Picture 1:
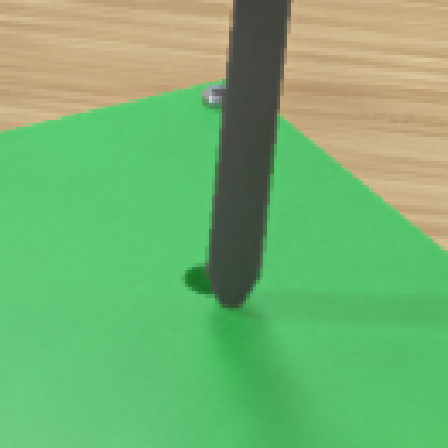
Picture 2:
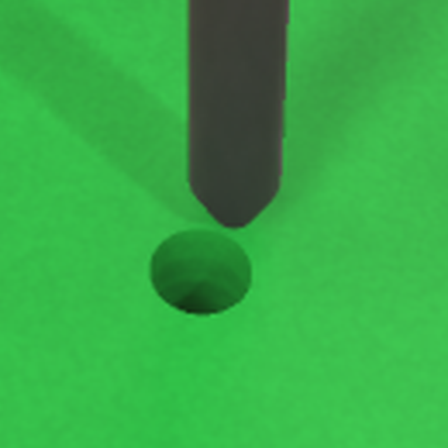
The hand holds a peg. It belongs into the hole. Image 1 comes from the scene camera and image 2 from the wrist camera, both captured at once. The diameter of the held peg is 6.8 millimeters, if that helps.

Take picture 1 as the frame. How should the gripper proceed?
Swing the peg's rear end 2.2° left, pivoting on its bottom. Shift the peg 2.2 mm left and 5.4 mm farther from the camera. Then guide it straight in.

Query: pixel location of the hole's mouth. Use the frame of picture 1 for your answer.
(213, 279)

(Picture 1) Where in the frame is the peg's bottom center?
(230, 302)

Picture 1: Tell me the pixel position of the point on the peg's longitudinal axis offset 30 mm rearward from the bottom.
(254, 78)

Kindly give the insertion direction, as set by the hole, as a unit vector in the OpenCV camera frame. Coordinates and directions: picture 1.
[-0.07, 0.92, 0.39]

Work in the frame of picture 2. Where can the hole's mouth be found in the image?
(200, 271)

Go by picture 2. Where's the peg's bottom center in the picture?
(233, 211)

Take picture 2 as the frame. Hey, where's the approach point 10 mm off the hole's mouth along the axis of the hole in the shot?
(208, 185)

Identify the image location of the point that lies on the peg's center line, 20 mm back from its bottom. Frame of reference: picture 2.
(238, 30)

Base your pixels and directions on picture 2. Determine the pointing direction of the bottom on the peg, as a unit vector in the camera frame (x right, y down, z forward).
[0.01, 0.74, 0.67]

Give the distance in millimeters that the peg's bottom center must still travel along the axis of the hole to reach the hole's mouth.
0.2 mm

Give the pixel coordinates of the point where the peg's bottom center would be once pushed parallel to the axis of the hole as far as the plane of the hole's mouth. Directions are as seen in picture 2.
(233, 213)

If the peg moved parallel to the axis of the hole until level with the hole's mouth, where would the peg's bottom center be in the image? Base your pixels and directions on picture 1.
(230, 303)

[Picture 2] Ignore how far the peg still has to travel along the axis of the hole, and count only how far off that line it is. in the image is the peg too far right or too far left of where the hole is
too far right

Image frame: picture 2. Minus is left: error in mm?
2.0 mm
